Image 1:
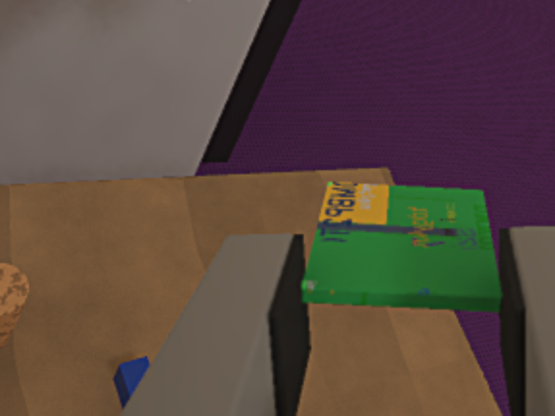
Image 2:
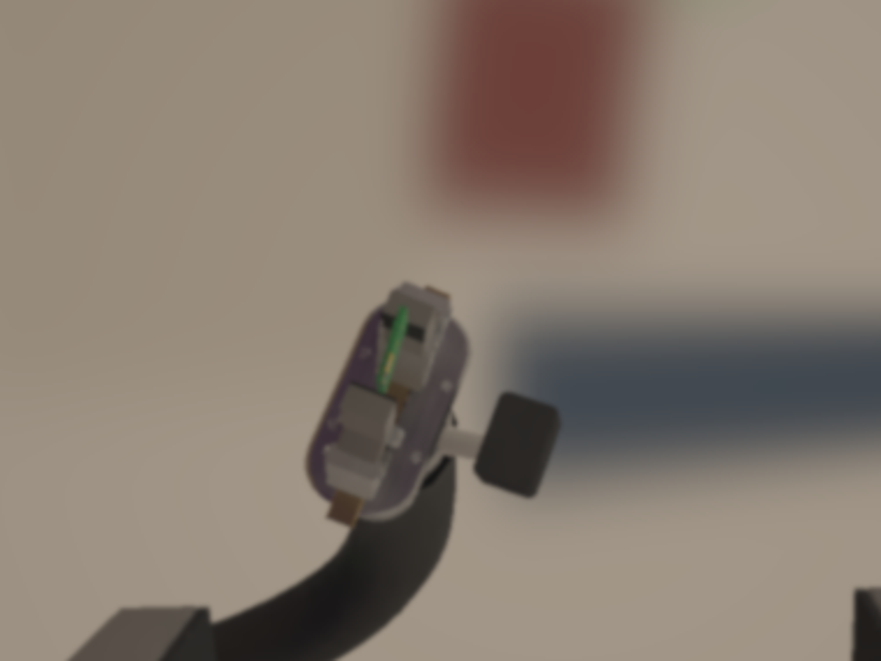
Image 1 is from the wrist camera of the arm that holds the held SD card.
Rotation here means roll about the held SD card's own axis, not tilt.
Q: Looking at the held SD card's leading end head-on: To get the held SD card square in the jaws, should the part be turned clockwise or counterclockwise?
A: clockwise
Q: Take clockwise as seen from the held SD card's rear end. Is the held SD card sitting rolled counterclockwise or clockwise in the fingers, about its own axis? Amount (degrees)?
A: clockwise, 5°
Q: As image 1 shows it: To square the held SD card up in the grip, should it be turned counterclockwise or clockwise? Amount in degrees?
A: counterclockwise, 5°
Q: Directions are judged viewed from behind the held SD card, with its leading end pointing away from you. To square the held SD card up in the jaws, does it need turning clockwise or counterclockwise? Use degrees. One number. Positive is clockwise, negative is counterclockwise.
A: -5
